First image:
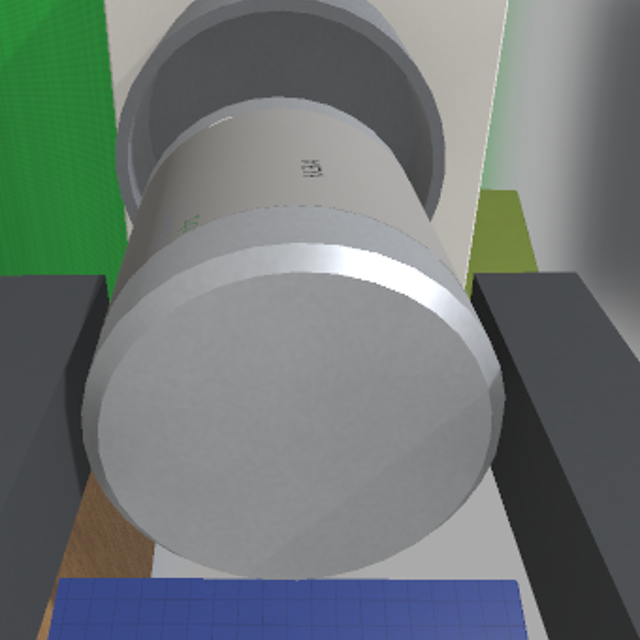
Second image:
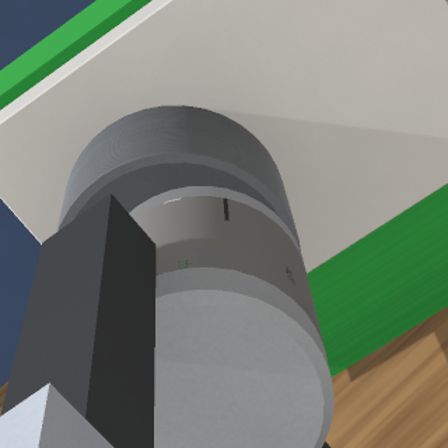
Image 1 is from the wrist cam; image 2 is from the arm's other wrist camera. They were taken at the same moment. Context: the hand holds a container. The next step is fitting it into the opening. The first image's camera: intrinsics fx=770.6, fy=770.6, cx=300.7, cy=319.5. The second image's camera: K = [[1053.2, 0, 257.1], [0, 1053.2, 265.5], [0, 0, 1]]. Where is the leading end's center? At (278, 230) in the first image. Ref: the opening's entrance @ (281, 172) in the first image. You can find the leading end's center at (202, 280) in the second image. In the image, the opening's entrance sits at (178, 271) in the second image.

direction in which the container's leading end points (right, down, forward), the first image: [-0.06, -0.51, 0.86]
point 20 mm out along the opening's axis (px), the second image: (179, 312)
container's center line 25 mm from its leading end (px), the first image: (285, 304)
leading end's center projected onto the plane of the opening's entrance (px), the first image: (279, 204)

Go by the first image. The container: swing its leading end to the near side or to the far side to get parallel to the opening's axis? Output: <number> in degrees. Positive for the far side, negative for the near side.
0.0

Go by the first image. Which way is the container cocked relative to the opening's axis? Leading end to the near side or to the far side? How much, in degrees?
0.0°
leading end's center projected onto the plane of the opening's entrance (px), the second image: (200, 258)

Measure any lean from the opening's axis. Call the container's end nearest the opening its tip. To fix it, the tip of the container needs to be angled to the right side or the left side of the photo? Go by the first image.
It needs to be angled to the right side.
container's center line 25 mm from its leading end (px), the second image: (203, 332)
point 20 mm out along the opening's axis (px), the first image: (280, 217)

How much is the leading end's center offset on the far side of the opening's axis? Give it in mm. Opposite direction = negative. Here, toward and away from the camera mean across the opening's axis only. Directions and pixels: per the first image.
6.1

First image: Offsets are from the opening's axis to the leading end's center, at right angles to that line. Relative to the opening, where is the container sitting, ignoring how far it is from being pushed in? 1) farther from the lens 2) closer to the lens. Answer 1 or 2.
1

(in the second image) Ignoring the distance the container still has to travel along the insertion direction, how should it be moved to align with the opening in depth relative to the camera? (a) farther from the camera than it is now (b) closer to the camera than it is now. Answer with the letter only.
a

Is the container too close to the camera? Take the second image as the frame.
Yes.

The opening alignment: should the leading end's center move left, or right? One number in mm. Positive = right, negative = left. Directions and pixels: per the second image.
-5.3

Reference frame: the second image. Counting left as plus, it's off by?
-5.3 mm
